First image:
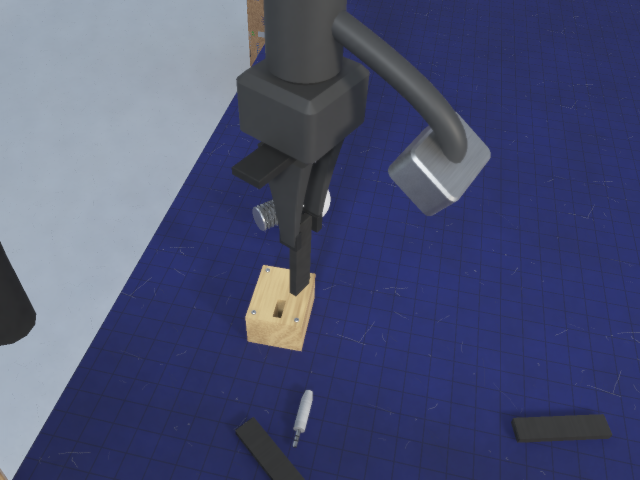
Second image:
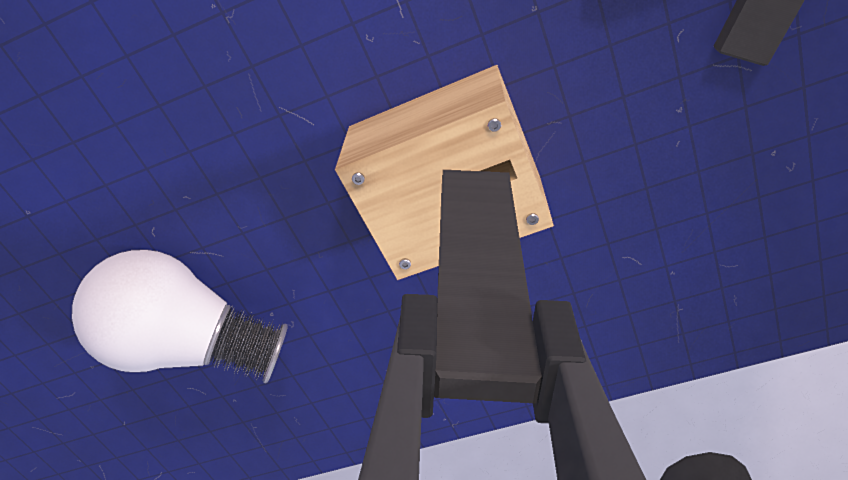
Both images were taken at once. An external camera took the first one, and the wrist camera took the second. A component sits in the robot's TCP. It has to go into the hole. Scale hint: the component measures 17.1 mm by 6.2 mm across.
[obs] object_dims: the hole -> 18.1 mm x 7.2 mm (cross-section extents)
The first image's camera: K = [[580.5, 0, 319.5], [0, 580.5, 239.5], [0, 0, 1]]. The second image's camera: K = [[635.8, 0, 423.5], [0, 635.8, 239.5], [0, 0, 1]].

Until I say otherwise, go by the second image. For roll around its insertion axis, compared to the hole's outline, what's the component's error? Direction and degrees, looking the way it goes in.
Clockwise 26°
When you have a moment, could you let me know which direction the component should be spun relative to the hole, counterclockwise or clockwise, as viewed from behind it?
Counterclockwise
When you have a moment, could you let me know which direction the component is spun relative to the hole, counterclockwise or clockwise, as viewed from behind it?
Clockwise
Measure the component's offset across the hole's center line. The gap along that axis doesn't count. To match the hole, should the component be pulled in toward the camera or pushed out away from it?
Pushed out
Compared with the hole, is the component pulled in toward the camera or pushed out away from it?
Pulled in
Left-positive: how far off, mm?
3 mm
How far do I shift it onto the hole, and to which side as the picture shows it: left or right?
3 mm to the right
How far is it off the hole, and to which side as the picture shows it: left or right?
3 mm to the left
